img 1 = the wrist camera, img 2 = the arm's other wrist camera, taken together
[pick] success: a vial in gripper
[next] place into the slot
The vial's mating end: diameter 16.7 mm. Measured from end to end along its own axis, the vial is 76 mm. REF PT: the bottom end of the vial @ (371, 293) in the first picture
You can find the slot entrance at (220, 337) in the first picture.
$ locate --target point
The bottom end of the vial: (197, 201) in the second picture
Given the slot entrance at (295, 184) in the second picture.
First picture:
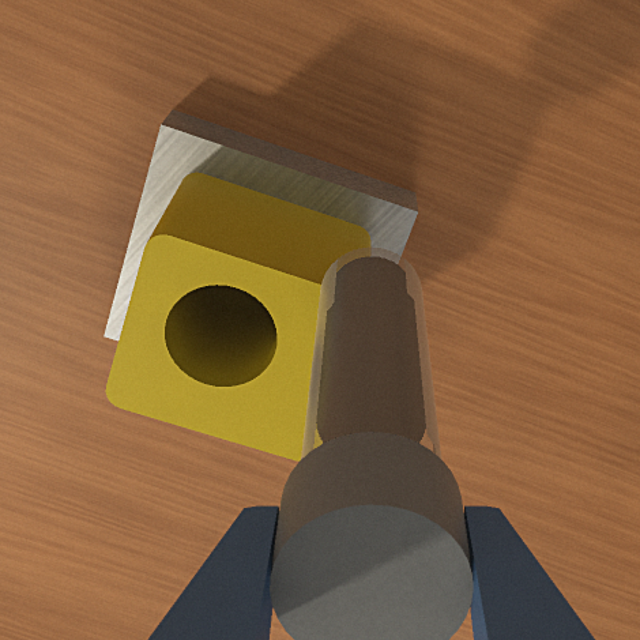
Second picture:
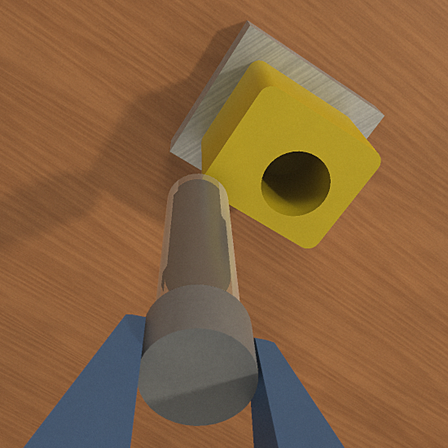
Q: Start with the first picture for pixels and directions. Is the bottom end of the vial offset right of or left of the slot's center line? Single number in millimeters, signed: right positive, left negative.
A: +23.6

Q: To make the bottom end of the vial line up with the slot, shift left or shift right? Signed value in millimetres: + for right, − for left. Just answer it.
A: -23.6

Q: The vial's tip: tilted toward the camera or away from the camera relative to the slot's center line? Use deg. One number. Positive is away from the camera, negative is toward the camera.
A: 0.0

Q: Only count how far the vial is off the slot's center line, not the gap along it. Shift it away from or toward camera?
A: Away
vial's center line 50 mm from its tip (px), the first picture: (371, 452)
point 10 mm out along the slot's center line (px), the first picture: (212, 363)
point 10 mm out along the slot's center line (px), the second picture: (301, 198)
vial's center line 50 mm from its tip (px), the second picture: (197, 296)
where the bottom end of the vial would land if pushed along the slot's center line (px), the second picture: (197, 196)
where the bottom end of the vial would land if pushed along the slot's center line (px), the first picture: (371, 285)
